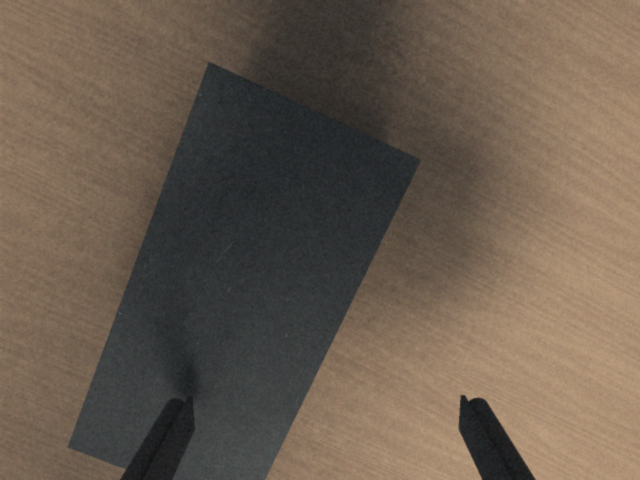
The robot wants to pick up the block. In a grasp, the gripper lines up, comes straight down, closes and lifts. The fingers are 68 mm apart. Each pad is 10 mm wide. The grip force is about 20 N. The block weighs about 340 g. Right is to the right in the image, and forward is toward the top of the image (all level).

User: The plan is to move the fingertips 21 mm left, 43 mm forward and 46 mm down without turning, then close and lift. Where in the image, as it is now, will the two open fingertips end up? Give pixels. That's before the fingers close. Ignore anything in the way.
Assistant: (162, 216) and (363, 214)

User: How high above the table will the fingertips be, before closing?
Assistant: 24 mm

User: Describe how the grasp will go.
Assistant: A finger hits the block on the way in.
